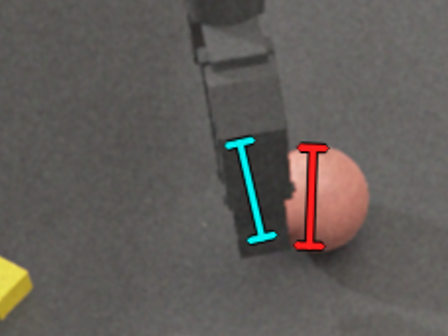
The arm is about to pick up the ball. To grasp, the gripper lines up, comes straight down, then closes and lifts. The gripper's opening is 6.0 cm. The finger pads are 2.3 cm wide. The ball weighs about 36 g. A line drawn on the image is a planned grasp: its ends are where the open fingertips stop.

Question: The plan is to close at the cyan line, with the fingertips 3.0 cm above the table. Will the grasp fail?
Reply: Yes.
